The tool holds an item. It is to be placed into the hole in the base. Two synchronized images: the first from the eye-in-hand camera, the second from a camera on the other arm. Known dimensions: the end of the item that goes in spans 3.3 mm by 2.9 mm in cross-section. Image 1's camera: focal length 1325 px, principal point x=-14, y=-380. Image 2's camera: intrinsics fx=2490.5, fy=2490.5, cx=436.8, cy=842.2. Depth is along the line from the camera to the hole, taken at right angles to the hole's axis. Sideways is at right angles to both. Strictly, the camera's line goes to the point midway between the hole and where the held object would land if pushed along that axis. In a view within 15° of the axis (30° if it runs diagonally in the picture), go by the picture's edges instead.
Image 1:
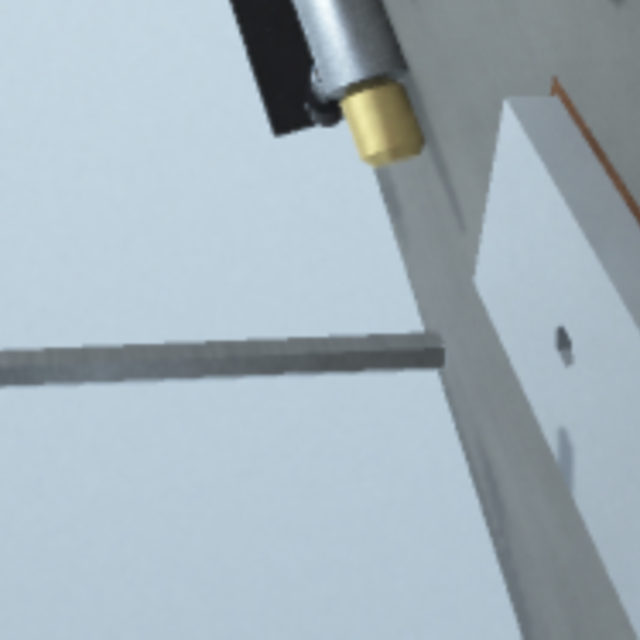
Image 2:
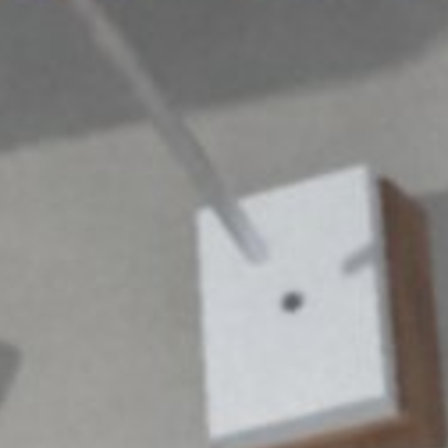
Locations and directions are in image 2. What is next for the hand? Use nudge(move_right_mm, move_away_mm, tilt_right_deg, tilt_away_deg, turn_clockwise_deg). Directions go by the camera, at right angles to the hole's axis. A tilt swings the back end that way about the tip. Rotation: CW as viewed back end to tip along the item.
nudge(0.0, 0.1, 0, 0, 0)
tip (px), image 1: x=441, y=351
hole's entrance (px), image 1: x=564, y=346
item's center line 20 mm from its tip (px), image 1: x=224, y=360
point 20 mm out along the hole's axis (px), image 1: x=348, y=355
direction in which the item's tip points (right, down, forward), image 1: [1.00, -0.02, 0.04]
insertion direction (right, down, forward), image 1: [1.00, -0.02, 0.04]
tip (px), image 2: x=259, y=255
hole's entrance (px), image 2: x=292, y=301
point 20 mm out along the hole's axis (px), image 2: x=234, y=217
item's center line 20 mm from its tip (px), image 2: x=197, y=166
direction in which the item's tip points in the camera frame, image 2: [0.32, 0.34, 0.89]
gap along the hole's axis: 11.4 mm
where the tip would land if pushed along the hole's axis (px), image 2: x=292, y=302
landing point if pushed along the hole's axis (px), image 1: x=563, y=345
